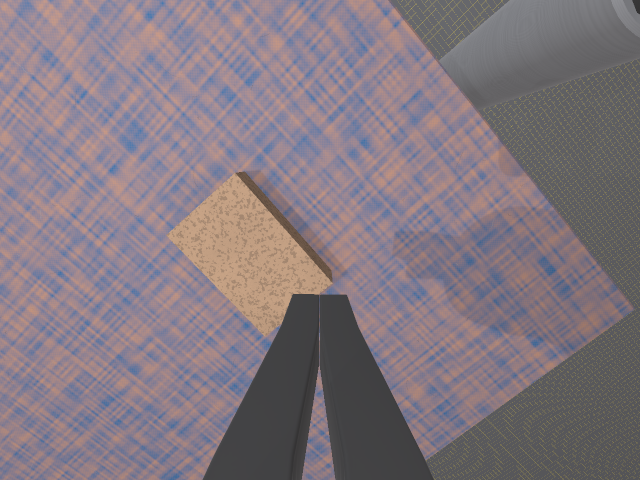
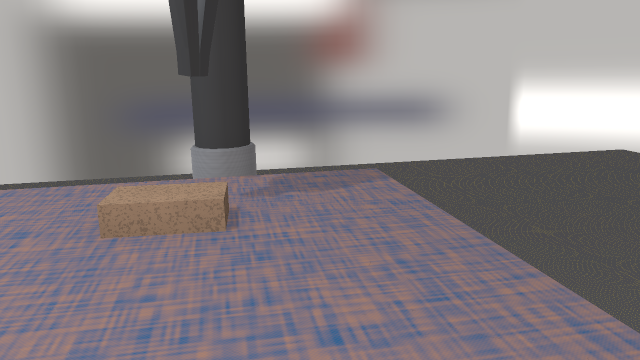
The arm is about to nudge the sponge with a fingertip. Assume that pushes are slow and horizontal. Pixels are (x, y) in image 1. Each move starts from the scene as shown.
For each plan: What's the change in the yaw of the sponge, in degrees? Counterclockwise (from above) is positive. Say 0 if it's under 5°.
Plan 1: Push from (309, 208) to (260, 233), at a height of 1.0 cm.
17
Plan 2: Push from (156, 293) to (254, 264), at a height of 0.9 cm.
16
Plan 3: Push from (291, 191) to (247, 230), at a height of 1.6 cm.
26
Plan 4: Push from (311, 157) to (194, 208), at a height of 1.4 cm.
40
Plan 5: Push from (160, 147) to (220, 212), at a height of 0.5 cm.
0
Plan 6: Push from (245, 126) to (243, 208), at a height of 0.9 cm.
8
